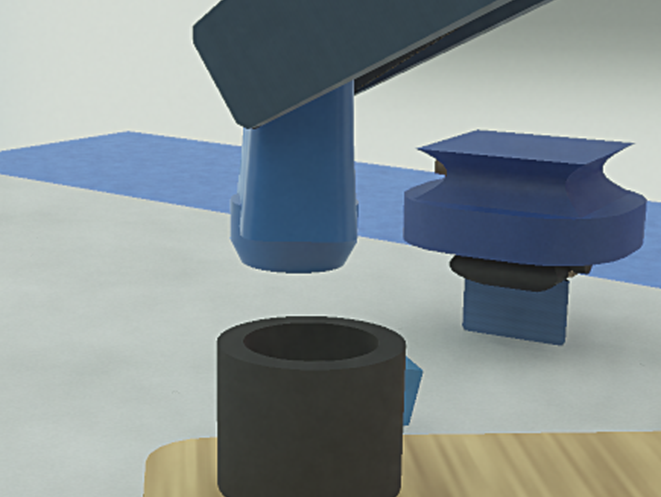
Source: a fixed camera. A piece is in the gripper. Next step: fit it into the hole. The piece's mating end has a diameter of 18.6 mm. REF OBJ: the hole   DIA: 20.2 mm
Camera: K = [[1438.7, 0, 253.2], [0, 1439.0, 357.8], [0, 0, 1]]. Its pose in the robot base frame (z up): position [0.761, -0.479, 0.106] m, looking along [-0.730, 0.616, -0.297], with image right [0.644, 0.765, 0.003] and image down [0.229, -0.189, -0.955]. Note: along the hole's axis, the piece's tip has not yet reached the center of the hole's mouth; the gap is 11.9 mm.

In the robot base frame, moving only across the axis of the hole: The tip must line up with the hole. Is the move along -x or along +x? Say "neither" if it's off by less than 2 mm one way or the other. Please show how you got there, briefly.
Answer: Move right ≈ 2.9 mm, along [0.67, 0.74, 0.00]
Move to the far side ≈ -1.2 mm, along [-0.74, 0.67, 0.00]
x: 2.9 × 0.67 + -1.2 × -0.74 = 2.8 mm
Answer: +x
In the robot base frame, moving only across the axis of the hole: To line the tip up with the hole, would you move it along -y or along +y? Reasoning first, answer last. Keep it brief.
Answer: Move right ≈ 2.9 mm, along [0.67, 0.74, 0.00]
Move to the far side ≈ -1.2 mm, along [-0.74, 0.67, 0.00]
y: 2.9 × 0.74 + -1.2 × 0.67 = 1.3 mm
Answer: +y
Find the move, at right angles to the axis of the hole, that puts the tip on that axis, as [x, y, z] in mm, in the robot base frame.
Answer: [2.8, 1.3, 0.0]
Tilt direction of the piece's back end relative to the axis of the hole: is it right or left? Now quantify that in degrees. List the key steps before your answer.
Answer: Tip at (292, 260)
20 mm back along its center line: (297, 123)
If it were straight, that would be at (294, 123)
The difference has a component of 2.9 px right
At about 7.02 px/mm, that's 2.9 / 7.02 = 0.4 mm
Its back end leans asin(0.4 / 20) = 1° that way, so its tip points left
Answer: 1° right
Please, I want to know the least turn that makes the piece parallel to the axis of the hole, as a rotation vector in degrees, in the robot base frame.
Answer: [1, -1, 0]
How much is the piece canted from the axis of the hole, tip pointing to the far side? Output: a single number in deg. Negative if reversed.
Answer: 0
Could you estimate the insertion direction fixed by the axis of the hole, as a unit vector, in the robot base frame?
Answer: [0.00, 0.00, -1.00]
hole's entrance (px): (311, 341)
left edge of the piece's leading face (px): (240, 259)
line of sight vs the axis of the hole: 73°
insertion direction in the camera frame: [0.00, 0.95, 0.30]
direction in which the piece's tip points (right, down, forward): [-0.02, 0.95, 0.30]
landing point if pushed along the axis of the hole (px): (291, 338)
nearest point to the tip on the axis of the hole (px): (312, 262)
